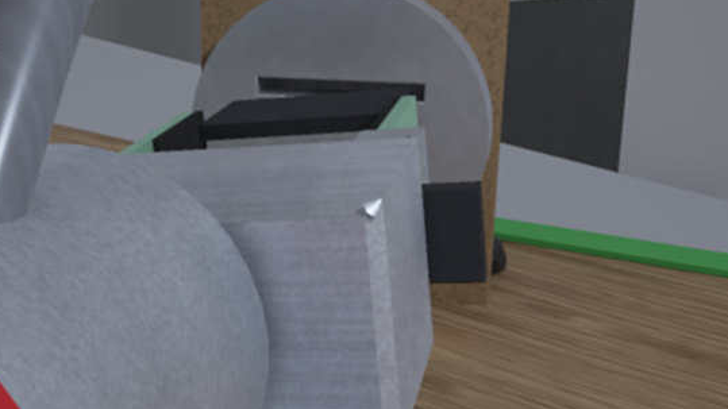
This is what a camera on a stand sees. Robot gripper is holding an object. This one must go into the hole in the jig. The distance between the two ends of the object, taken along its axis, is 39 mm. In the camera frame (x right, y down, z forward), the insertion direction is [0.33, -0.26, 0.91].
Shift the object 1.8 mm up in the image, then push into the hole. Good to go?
Not yet. That move goes the wrong way. Twist the object 7° clockwise, as seen from its tail end. Shift the object 1.8 mm down in the image. Then push it straight in.
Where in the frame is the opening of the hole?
[338, 89]
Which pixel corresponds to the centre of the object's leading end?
[320, 101]
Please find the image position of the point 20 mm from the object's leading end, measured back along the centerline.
[306, 114]
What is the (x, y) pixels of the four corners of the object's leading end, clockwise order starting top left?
[233, 100], [409, 87], [410, 103], [235, 115]
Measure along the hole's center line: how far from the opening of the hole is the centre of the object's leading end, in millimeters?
Can't tell exactly from nearly end-on: about 0 to 38 mm. A side view would help.
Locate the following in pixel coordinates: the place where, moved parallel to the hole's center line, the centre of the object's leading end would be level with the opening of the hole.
[339, 84]
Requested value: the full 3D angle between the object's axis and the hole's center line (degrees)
0
